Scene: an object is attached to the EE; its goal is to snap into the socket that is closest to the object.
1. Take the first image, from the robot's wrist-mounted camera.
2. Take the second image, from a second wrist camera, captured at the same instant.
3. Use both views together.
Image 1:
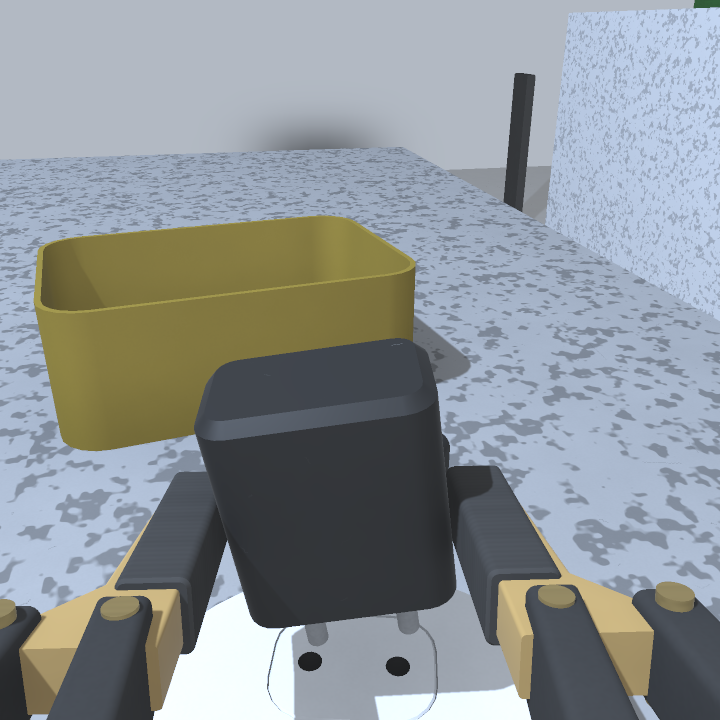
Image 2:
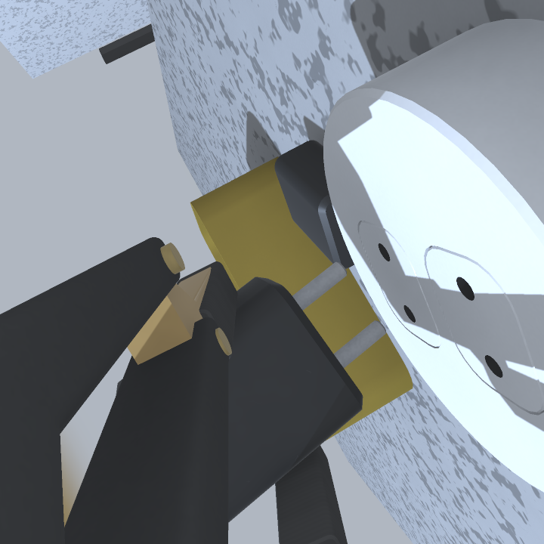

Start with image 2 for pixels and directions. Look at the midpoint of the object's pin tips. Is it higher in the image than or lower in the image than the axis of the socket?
Higher
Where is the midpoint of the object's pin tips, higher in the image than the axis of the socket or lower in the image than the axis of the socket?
Higher
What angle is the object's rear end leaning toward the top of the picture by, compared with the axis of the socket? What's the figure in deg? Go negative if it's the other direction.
-9
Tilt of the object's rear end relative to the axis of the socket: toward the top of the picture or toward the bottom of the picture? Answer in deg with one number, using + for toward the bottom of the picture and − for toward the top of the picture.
9
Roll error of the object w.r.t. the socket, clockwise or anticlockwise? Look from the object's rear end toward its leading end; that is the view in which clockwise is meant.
Anticlockwise
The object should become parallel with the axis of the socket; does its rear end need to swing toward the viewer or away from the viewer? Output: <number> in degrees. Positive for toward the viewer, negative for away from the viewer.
-1
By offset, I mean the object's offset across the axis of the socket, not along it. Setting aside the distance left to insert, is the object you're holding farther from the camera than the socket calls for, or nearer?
Nearer
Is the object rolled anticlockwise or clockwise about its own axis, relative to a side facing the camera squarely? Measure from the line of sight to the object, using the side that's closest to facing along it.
Clockwise
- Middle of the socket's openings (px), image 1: (353, 663)
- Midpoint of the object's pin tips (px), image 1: (363, 633)
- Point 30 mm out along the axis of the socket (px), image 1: (353, 553)
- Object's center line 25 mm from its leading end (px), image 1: (346, 544)
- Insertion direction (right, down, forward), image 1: [0.00, 0.91, 0.42]
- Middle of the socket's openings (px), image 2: (397, 283)
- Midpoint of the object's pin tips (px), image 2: (362, 297)
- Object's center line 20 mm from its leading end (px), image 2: (301, 346)
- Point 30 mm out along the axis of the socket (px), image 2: (297, 341)
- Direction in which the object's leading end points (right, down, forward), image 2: [0.78, -0.60, 0.15]
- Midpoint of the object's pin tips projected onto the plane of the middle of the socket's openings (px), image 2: (396, 277)
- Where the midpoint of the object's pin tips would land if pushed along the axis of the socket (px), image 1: (363, 669)
